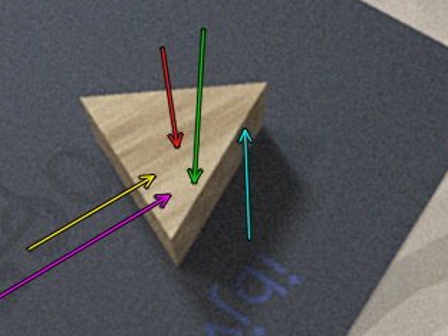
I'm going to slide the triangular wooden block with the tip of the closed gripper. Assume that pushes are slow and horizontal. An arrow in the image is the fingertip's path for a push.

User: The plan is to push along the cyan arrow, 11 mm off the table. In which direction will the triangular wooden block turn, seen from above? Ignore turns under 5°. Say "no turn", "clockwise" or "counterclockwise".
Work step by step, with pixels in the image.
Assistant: The push goes from [249, 238] to [244, 130].
In the image, it goes mostly up.
The center of mass is at [176, 156].
The push's line passes right of the center of mass.
Pushing up, right of the center of mass, turns it counterclockwise.
Answer: counterclockwise
